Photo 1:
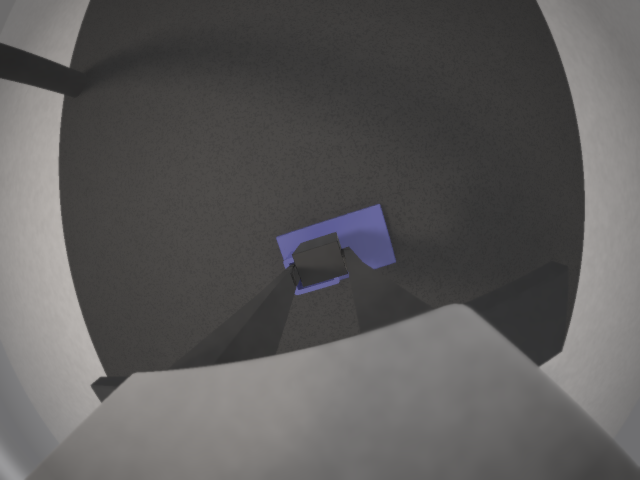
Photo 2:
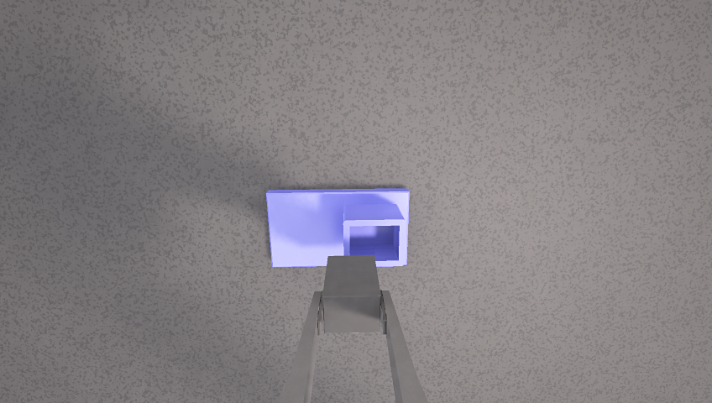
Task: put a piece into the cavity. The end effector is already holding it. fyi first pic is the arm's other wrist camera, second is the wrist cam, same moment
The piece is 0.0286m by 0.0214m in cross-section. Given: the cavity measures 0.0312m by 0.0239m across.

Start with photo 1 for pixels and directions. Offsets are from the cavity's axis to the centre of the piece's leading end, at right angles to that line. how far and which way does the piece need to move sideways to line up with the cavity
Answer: 9.3 mm left
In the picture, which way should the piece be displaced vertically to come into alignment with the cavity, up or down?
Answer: Down
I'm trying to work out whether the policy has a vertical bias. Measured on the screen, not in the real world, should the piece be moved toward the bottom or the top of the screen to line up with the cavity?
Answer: Bottom
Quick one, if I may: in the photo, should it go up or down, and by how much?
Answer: Down, 19.1 mm
